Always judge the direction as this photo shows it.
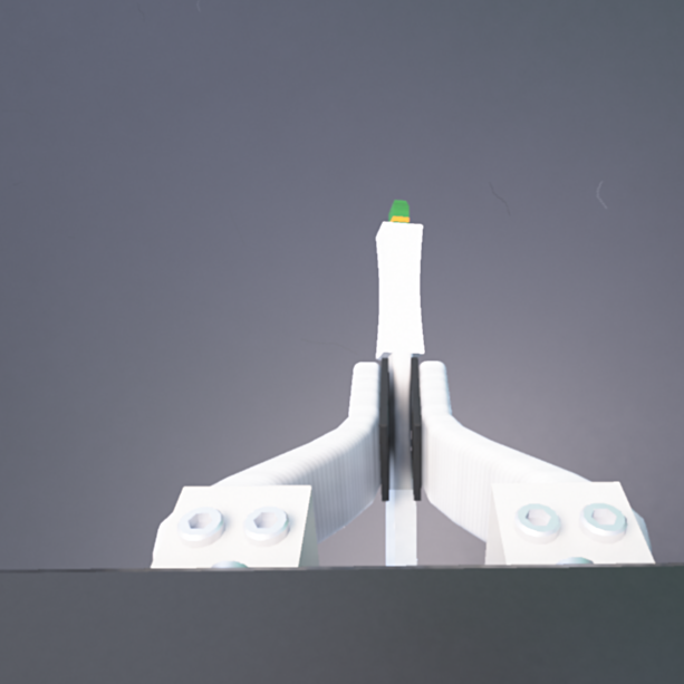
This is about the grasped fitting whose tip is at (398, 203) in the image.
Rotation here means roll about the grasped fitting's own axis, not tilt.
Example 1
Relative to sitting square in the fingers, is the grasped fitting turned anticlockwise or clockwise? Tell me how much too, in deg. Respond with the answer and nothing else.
12° clockwise
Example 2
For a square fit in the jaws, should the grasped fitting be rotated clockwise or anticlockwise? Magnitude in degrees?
12° anticlockwise
